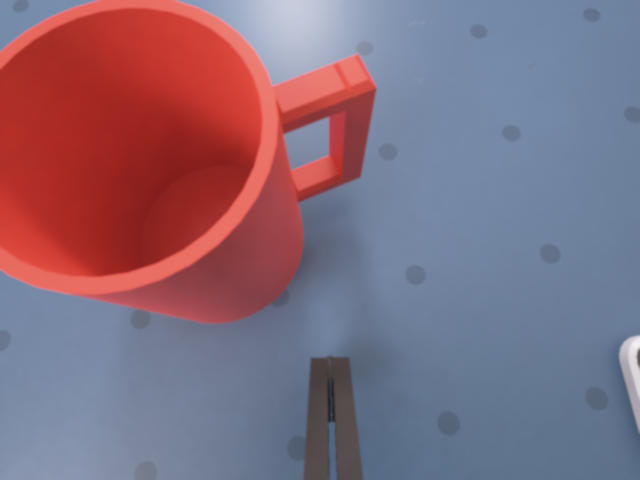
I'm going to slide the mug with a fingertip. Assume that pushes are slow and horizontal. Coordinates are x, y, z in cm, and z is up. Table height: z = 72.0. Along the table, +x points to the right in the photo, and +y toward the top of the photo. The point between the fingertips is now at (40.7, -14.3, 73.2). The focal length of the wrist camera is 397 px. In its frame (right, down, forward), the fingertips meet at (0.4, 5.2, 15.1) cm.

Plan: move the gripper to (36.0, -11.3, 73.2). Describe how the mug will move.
It slides, and turns clockwise by about 25° (seen from above).
